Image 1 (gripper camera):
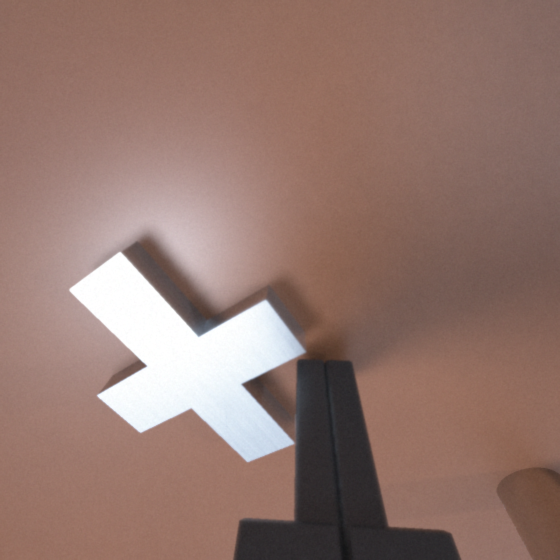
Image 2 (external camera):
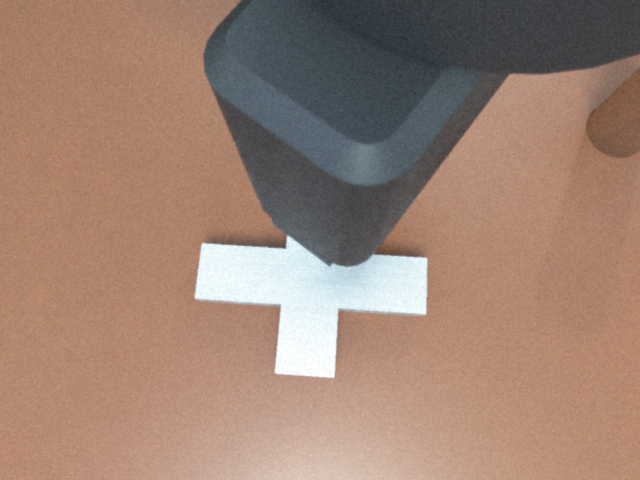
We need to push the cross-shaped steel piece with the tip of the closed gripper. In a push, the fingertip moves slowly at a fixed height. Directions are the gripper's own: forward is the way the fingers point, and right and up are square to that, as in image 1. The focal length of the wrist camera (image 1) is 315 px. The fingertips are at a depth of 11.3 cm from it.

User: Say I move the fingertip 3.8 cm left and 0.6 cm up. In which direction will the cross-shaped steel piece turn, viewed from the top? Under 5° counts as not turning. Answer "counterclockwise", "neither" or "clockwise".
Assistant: counterclockwise

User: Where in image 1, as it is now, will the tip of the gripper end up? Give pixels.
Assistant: (217, 356)
